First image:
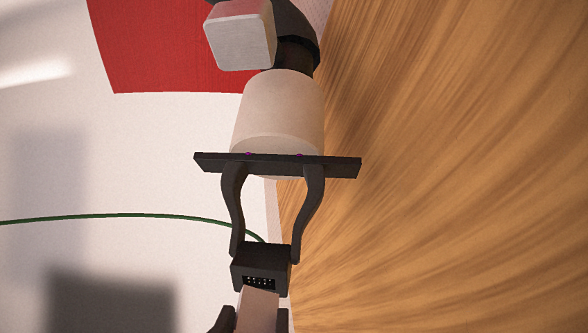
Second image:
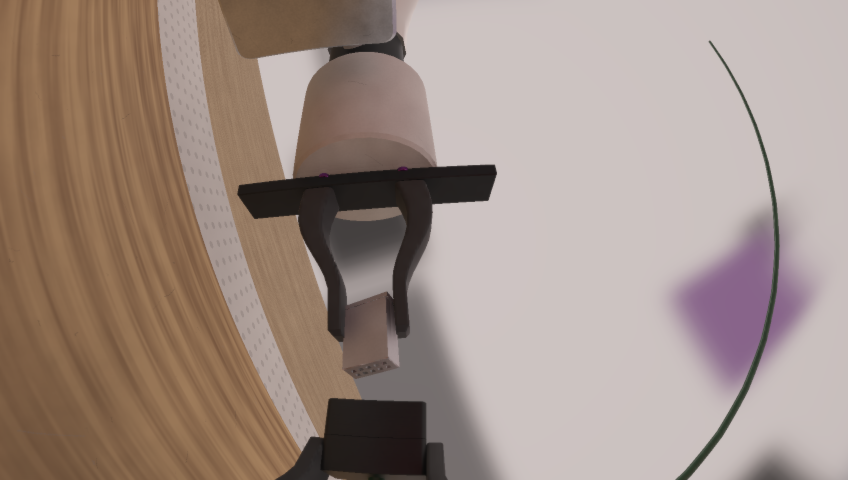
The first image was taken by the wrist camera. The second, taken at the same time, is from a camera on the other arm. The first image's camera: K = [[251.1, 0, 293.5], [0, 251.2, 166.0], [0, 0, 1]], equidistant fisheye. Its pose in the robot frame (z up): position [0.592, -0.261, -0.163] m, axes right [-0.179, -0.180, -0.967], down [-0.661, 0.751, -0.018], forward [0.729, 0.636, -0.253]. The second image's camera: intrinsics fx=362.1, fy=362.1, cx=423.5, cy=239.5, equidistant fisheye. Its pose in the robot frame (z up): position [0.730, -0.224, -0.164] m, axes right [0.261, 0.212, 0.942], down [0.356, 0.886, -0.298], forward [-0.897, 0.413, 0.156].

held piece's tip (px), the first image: (259,293)
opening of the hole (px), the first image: (258,283)
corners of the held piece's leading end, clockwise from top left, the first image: (243,283), (279,293), (273,302), (239,293)
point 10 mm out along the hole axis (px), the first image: (254,296)
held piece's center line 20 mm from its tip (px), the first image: (255,327)
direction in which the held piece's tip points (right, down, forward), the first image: [-0.01, -0.39, 0.92]
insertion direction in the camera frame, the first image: [0.09, -0.33, 0.94]
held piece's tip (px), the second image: (370,369)
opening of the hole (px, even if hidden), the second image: (380,410)
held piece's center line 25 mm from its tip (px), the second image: (370,312)
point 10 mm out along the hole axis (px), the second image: (381,383)
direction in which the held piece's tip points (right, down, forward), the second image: [0.10, 0.66, -0.75]
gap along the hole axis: 13.1 mm
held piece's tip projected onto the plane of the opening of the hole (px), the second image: (367,404)
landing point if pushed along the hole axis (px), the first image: (264,276)

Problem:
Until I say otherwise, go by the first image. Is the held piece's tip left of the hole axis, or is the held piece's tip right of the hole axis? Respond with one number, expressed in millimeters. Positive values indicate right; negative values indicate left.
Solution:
1.8

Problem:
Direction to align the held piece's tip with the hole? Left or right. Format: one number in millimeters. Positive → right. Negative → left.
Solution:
-1.8

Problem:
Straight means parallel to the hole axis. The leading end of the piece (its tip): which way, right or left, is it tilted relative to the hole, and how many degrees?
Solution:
Left, 7°

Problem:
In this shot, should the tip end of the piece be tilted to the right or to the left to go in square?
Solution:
It should be tilted to the right.

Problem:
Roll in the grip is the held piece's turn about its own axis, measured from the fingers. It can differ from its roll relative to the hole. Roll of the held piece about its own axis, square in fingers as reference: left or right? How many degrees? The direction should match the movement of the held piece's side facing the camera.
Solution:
right, 22 degrees

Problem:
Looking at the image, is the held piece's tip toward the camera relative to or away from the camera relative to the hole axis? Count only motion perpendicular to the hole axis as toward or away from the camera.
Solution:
toward

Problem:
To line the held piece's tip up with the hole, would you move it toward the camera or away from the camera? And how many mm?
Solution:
away, 6.5 mm

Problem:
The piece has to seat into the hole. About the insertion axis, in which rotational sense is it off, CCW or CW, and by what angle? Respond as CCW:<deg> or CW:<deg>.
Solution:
CW:22

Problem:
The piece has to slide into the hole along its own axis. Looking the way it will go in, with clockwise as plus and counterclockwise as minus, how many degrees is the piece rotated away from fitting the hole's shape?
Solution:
+22°

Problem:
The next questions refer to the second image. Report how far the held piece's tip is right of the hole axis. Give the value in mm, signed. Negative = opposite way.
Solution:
-4.2

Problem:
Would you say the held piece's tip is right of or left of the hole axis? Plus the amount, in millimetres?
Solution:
left, 4.2 mm
